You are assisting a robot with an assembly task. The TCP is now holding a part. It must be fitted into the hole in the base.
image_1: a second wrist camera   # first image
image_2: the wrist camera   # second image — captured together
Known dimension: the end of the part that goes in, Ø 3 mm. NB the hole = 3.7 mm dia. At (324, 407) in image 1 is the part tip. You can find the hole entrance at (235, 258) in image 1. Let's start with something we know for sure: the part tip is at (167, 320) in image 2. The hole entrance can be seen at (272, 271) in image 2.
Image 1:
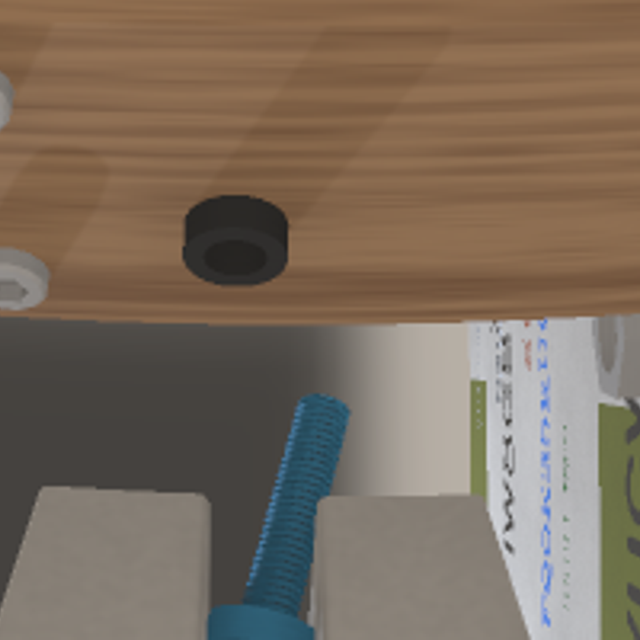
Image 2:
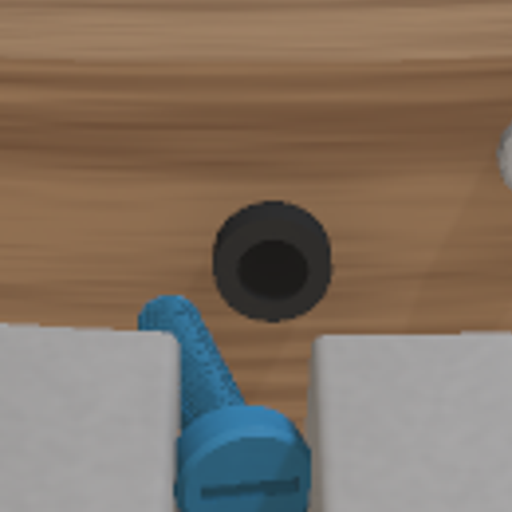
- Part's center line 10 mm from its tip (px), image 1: (282, 564)
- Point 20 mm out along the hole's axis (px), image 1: (227, 571)
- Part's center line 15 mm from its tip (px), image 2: (244, 479)
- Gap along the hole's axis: 9 mm
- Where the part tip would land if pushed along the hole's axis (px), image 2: (174, 244)
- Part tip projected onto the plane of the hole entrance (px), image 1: (321, 273)

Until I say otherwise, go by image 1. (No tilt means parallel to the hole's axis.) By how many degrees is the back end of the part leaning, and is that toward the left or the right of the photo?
13°, toward the left.

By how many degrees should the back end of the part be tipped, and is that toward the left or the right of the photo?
13°, toward the right.

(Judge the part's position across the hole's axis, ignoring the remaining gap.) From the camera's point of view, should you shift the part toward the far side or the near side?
The near side

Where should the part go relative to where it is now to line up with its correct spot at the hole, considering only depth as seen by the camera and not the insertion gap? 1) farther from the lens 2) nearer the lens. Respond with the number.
2

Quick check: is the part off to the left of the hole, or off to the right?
It's off to the right.

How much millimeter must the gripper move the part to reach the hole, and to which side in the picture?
5 mm to the left

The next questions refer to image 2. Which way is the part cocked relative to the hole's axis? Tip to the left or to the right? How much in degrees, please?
Left, 13°

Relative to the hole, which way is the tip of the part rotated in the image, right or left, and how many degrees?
Left, 13 degrees

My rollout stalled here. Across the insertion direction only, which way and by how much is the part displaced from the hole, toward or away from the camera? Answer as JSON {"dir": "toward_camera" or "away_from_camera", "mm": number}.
{"dir": "toward_camera", "mm": 1}

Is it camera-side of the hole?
Yes.
